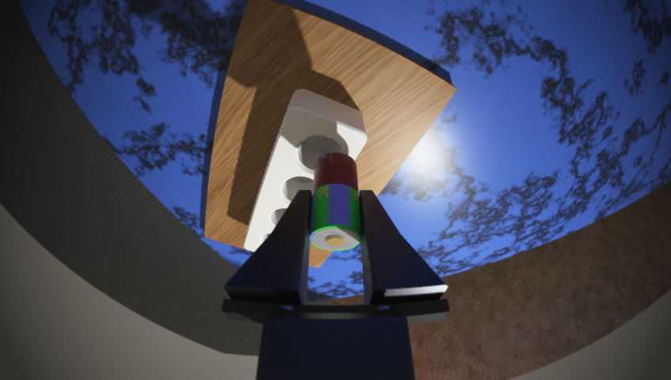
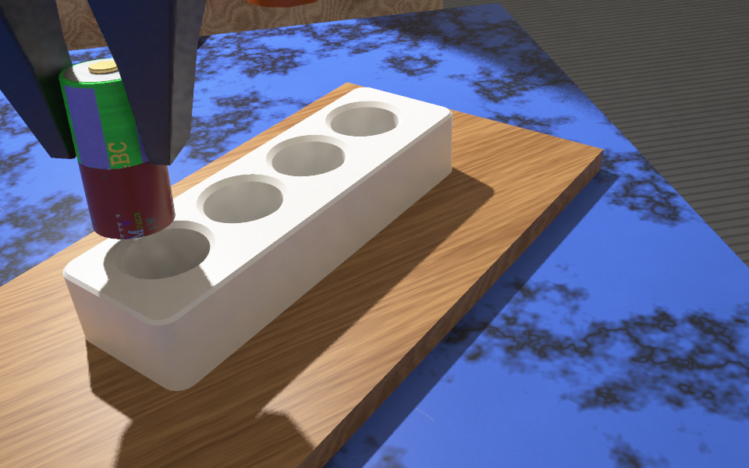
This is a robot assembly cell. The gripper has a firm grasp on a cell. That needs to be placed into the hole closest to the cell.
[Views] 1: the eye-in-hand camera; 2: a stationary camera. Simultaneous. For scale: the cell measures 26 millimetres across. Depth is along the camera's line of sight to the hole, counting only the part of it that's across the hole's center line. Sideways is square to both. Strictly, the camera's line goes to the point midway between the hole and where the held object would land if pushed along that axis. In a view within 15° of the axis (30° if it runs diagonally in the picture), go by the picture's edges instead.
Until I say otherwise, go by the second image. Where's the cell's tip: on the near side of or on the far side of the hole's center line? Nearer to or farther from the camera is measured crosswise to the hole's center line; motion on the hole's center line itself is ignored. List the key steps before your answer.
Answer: The second image: tip at (134, 220), hole at (164, 248)
The first image: tip at (335, 167), hole at (319, 156)
Let g be the gap along the axis, d the offset away from the second image's camera, and s the offset to the right in the second image
s ≈ -6.9 mm
In the second image it looks 10.9 mm out along the axis: 0.83 g + 0.55 d + 0.01 s = 10.9
In the first image it looks 10.2 mm across the axis (right is positive): 0.63 d - 0.78 s = 10.2
Solving: g = 8.1 mm, d = 7.6 mm
Answer: far side

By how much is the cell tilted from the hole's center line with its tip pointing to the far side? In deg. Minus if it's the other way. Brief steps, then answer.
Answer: If it were straight, the cell would be seen about 59° from end-on
It's seen about 64° from end-on
Its tail end leans 64 - 59 = 5° to the far side, so its tip points to the near side
Answer: -5

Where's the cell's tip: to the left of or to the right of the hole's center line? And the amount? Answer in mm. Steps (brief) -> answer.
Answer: Tip at (134, 220), hole at (164, 248)
Gap along the axis ≈ 8.1 mm
Pushed straight in, it lands at (140, 241)
Its miss has a component of 21.9 px left
Scale that way ≈ 3.18 px/mm
Offset = 21.9 / 3.18 = 6.9 mm
Answer: left, 6.9 mm

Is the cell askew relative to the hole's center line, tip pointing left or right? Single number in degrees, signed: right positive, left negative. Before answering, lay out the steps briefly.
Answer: Tip at (134, 220)
50 mm back along its center line: (105, 69)
If it were straight, that would be at (94, 76)
The difference has a component of 11.6 px right
At about 3.6 px/mm, that's 11.6 / 3.6 = 3.2 mm
Its tail end leans asin(3.2 / 50) = 4° that way, so its tip points left
Answer: -4
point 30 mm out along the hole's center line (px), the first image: (317, 189)
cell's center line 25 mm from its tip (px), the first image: (335, 200)
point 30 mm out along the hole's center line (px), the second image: (144, 168)
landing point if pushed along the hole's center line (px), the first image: (335, 159)

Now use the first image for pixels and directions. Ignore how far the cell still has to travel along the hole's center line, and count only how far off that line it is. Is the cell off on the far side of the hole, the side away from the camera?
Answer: Yes

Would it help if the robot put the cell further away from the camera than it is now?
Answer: No
